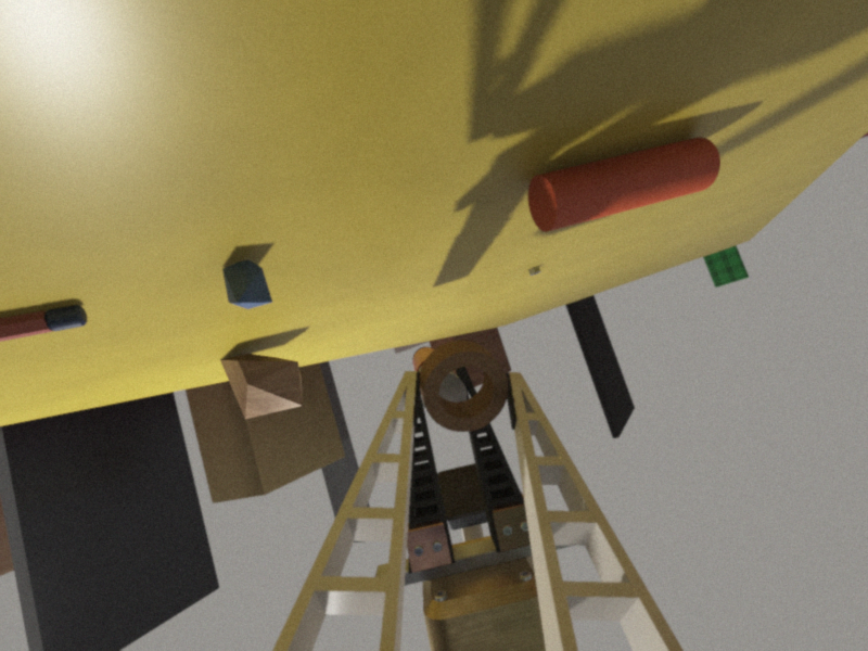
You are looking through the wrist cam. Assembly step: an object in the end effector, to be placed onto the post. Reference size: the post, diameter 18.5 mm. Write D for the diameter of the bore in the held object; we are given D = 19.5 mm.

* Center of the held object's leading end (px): [458, 378]
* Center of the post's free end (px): [444, 395]
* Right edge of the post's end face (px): [466, 395]
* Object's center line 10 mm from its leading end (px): [464, 388]
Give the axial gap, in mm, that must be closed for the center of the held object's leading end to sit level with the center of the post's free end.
Hard to tell when looking along the axis: probably 3 to 21 mm. A side view would settle it.
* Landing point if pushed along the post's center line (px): [454, 373]
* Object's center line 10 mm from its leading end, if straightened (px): [462, 381]
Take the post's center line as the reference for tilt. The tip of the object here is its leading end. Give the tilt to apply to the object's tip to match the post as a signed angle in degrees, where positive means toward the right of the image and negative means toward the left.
+5°
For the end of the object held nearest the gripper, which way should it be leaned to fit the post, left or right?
left
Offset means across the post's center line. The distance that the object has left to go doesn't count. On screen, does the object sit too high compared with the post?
Yes
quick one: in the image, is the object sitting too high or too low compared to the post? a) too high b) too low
a
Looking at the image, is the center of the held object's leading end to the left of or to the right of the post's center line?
Right
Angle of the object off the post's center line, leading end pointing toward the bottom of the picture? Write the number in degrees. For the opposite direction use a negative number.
-15
